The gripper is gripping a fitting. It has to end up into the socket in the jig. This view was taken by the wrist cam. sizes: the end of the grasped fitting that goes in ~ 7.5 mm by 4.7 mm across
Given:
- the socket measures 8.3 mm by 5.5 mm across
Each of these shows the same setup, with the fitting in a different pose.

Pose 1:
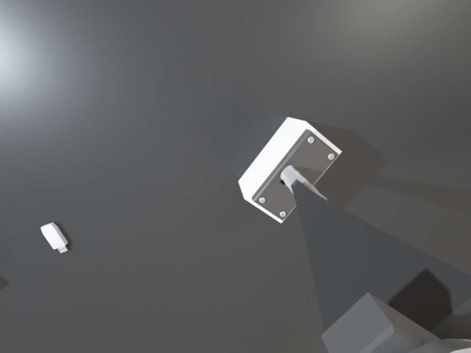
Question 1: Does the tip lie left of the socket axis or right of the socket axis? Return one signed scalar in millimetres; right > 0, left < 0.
-1

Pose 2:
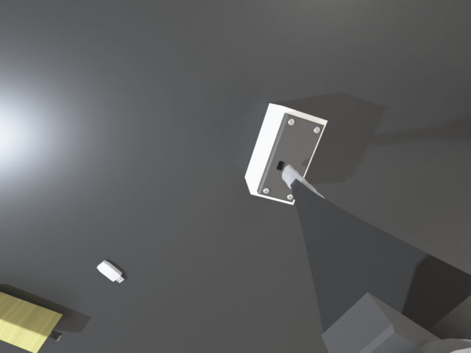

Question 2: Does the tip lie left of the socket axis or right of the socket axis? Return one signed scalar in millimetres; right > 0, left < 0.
0

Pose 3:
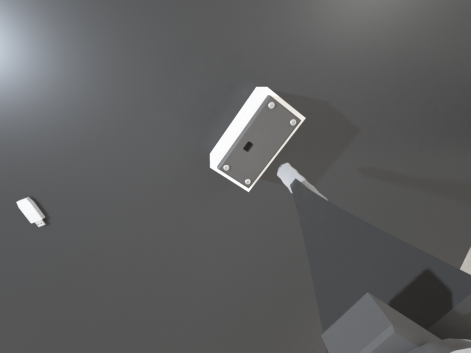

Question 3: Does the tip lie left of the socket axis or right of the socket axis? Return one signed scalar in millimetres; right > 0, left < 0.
+24

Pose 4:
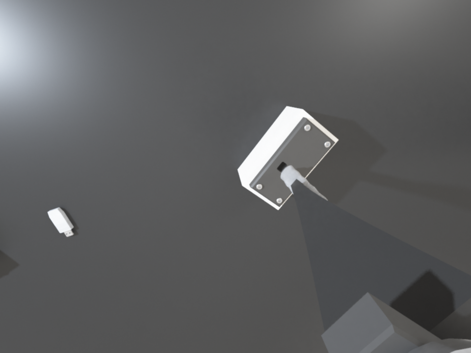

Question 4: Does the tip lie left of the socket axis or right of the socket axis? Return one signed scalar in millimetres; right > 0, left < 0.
0

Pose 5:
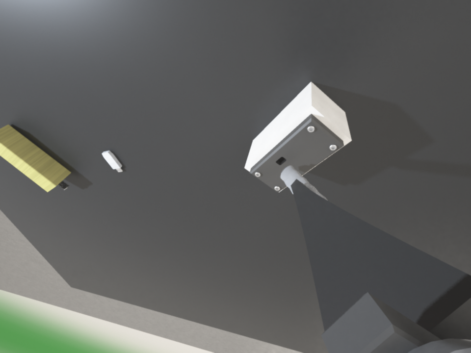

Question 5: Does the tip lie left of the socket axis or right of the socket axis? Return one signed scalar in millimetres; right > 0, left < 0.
+4
